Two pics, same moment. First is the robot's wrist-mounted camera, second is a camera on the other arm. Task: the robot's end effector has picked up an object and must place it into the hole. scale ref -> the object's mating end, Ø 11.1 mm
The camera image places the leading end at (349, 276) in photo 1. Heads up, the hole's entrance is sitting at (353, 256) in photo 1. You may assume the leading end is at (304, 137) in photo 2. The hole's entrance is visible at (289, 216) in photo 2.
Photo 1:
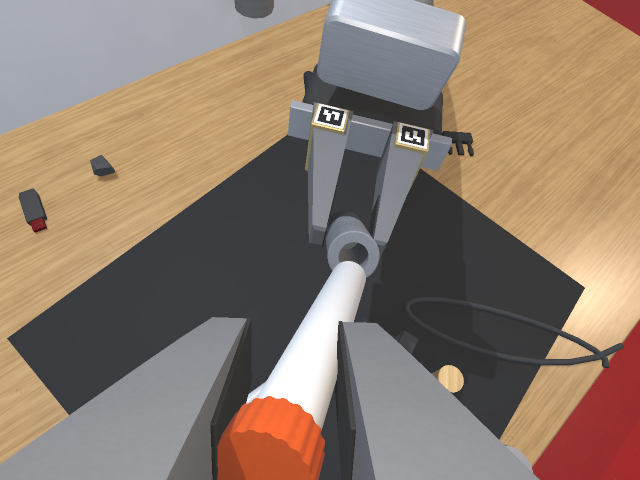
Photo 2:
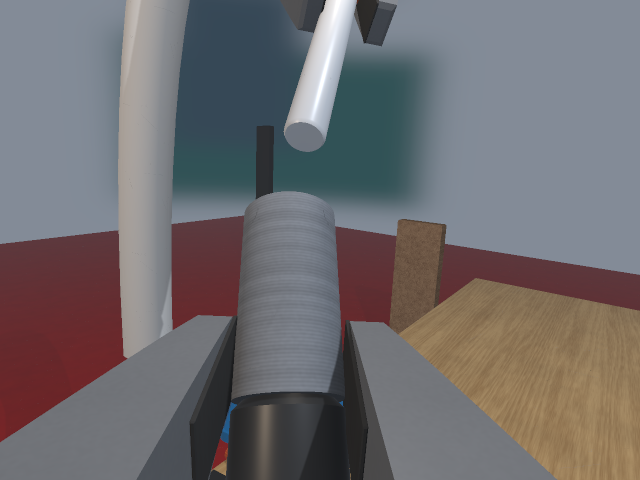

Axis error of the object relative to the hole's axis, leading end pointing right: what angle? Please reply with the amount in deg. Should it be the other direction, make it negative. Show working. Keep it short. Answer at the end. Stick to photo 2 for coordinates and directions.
Leading end at (304, 137)
50 mm back along its center line: (332, 30)
If it were straight, that would be at (301, 20)
The difference has a component of 31.1 px right
At about 3.12 px/mm, that's 31.1 / 3.12 = 10.0 mm
Its tail end leans asin(10.0 / 50) = 12° that way, so its leading end points left
Answer: -12

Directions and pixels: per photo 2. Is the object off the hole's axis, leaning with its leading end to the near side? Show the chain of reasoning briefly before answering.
Leading end at (304, 137)
50 mm back along its center line: (332, 30)
If it were straight, that would be at (301, 20)
The difference has a component of 8.2 px to the far side
At about 2.98 px/mm, that's 8.2 / 2.98 = 2.8 mm
Its tail end leans asin(2.8 / 50) = 3° that way, so its leading end points to the near side
Answer: yes
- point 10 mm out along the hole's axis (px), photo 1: (356, 263)
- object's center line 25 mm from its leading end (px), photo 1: (336, 304)
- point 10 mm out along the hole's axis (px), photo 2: (289, 181)
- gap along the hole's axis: 24.9 mm
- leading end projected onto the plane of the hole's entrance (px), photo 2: (305, 219)
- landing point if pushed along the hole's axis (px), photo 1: (344, 257)
